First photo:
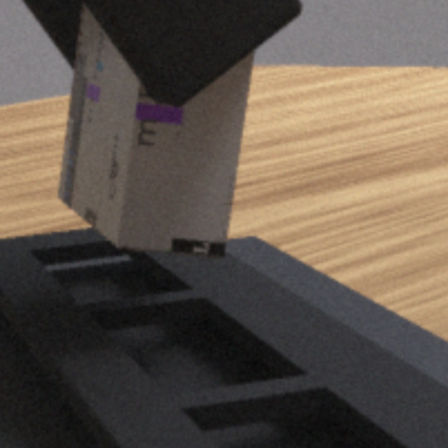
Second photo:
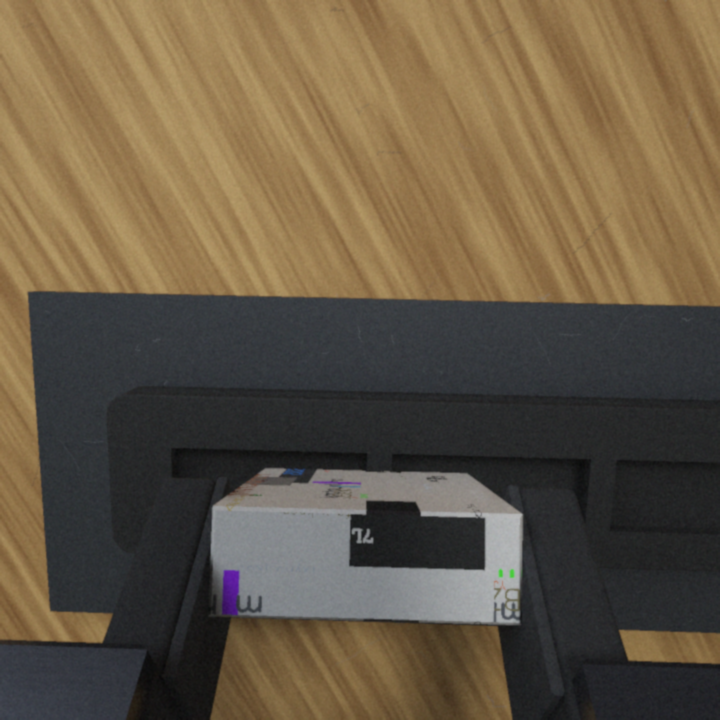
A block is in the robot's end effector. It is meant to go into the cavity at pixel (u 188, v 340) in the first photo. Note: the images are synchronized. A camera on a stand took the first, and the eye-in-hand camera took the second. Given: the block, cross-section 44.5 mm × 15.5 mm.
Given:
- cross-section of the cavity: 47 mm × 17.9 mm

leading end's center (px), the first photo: (134, 227)
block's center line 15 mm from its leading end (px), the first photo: (147, 129)
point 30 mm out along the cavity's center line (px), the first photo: (170, 119)
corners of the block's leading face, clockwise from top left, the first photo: (60, 200), (146, 209), (219, 258), (119, 249)
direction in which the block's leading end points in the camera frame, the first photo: [-0.14, 0.98, 0.15]
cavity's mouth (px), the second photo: (489, 492)
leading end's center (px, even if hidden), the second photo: (365, 505)
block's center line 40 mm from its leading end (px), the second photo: (365, 556)
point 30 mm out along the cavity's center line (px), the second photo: (522, 554)
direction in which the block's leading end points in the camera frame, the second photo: [0.01, 0.07, 1.00]
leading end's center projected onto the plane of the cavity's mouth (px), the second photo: (365, 487)
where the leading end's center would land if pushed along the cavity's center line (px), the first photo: (139, 296)
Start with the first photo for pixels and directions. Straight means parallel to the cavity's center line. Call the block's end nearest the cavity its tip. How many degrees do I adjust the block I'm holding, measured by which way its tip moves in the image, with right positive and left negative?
13°
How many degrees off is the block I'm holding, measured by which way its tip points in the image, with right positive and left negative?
-13°
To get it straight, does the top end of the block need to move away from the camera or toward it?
Toward
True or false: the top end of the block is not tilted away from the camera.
False
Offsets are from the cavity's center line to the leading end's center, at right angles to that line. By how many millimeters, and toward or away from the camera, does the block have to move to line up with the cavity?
29 mm toward the camera.
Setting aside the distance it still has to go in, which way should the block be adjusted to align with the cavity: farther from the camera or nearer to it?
Nearer
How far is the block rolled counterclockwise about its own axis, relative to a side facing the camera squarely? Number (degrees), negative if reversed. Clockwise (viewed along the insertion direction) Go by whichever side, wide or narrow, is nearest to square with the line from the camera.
+14
